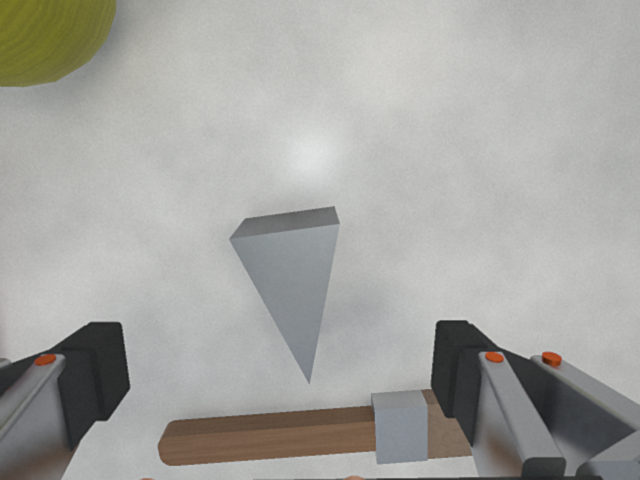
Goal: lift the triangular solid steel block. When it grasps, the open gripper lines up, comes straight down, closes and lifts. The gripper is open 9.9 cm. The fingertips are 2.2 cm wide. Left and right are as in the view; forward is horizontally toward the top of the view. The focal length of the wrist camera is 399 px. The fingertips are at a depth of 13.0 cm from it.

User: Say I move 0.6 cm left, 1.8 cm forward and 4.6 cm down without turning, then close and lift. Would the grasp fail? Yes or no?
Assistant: No

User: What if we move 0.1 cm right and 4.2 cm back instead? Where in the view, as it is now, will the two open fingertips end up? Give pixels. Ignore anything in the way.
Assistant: [144, 463] and [425, 459]

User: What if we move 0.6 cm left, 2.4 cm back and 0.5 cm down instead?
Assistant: [125, 409] and [407, 406]

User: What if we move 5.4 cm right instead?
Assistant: [293, 354] and [594, 352]
